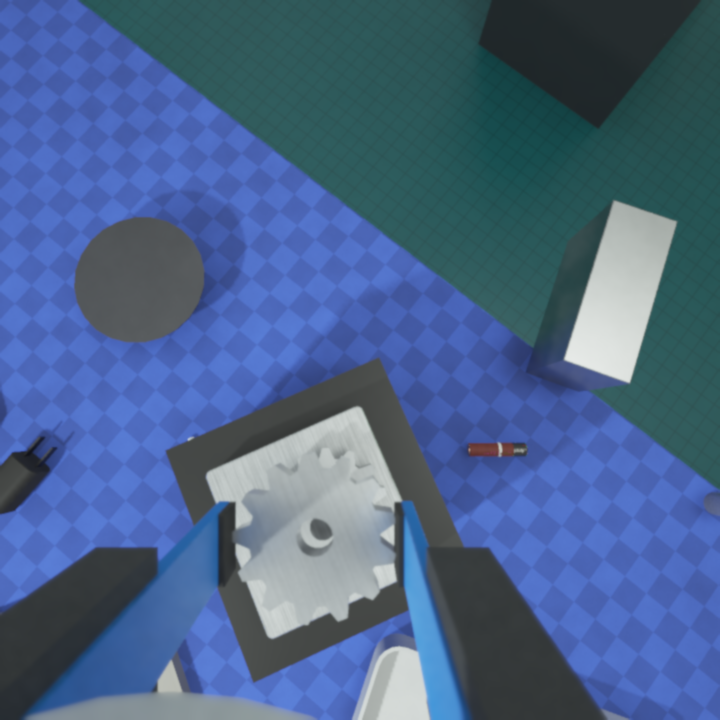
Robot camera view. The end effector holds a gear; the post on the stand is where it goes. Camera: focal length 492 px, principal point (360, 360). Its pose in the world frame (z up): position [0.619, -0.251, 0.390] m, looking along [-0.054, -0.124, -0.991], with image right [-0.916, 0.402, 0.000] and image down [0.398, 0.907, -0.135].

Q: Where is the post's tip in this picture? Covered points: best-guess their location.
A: (322, 527)

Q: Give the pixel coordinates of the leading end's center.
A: (317, 529)

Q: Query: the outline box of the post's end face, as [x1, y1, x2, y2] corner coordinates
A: [309, 513, 335, 540]

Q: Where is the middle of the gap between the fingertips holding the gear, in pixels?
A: (315, 534)

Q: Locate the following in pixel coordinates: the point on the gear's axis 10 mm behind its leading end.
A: (315, 536)

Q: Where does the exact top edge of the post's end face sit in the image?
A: (322, 513)

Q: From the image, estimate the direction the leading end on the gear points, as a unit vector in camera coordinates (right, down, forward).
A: [0.00, 0.14, 0.99]

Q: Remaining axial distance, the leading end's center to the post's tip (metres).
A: Hard to tell from nearly end-on: about 0.0000 to 0.0160 m. A look from the side would help.

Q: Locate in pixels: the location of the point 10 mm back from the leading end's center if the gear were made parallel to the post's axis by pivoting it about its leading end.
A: (315, 536)

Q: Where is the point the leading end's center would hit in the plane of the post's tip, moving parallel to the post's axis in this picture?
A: (320, 524)

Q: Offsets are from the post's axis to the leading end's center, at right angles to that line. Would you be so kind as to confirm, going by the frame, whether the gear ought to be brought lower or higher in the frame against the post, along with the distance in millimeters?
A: Lower, 1.1 mm

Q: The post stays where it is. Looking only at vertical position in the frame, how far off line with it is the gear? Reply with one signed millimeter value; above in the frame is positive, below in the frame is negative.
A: +1.1 mm

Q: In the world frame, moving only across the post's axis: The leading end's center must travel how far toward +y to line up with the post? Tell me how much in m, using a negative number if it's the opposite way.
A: 0.0013

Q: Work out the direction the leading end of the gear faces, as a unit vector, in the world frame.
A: [0.00, 0.00, -1.00]

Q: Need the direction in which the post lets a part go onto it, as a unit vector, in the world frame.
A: [0.00, 0.00, -1.00]

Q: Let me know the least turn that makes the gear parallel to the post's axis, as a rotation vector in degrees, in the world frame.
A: [0, 0, 0]
